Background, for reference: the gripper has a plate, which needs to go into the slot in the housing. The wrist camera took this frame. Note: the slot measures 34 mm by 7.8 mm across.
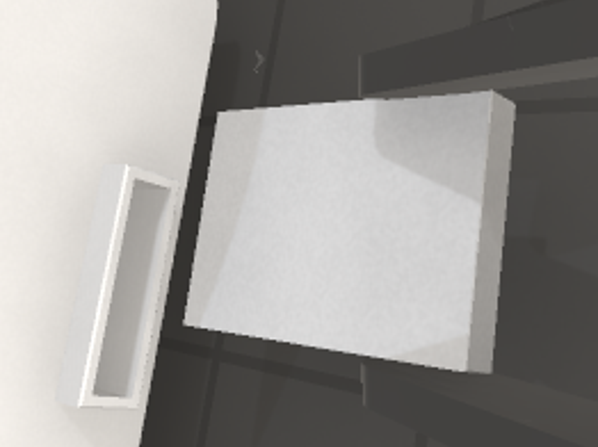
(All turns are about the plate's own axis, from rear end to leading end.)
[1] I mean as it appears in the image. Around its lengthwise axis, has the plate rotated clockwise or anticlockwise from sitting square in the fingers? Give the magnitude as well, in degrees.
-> 13° clockwise
